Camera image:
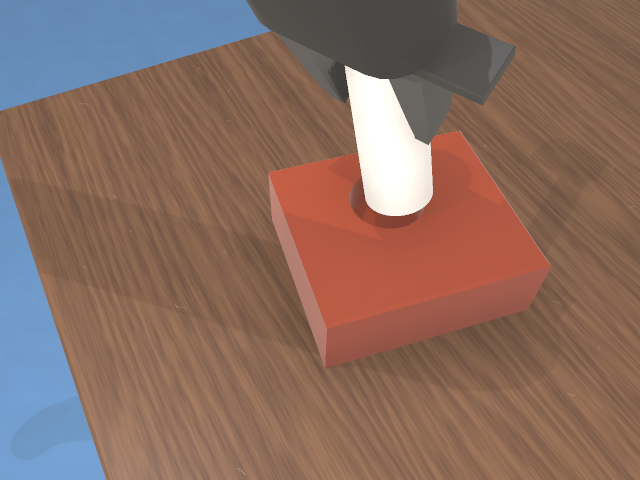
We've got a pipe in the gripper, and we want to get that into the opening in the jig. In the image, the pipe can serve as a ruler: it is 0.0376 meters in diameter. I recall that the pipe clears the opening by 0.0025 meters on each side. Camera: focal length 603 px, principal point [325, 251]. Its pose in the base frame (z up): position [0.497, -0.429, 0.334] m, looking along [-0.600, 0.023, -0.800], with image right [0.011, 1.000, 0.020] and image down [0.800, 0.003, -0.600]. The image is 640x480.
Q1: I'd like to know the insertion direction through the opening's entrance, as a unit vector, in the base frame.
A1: [0.00, 0.00, -1.00]
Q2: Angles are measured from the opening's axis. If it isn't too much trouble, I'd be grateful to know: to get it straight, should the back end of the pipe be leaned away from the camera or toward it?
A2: Toward
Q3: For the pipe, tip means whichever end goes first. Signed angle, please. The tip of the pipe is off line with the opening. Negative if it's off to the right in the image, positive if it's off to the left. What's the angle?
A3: -12°
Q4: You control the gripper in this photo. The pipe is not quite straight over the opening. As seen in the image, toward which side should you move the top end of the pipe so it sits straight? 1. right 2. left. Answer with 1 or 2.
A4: 1
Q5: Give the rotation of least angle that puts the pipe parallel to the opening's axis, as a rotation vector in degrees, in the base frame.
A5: [-11, 7, 0]
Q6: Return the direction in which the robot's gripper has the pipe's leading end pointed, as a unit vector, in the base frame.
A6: [0.13, 0.18, -0.97]
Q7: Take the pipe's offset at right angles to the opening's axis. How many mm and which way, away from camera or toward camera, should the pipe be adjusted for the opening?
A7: 1.2 mm toward the camera.
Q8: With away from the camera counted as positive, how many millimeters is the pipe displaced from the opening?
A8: 1.2 mm
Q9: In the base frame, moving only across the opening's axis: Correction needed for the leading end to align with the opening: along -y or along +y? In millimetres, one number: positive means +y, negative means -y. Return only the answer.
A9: -5.9
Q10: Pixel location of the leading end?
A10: [398, 192]
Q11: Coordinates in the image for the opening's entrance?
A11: [387, 199]
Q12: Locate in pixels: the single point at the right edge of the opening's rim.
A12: [424, 204]
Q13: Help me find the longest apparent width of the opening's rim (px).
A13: 76
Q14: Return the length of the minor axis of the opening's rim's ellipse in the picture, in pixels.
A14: 56
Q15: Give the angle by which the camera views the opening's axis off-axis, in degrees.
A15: 42
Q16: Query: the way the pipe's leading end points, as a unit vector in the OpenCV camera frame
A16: [0.16, 0.69, 0.71]
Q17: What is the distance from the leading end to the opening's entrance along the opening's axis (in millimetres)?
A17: 5.2
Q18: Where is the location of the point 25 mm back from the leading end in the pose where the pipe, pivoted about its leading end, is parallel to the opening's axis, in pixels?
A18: [404, 160]
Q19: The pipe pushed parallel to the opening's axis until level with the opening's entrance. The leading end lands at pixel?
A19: [397, 199]
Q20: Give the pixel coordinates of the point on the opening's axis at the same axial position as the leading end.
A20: [388, 192]
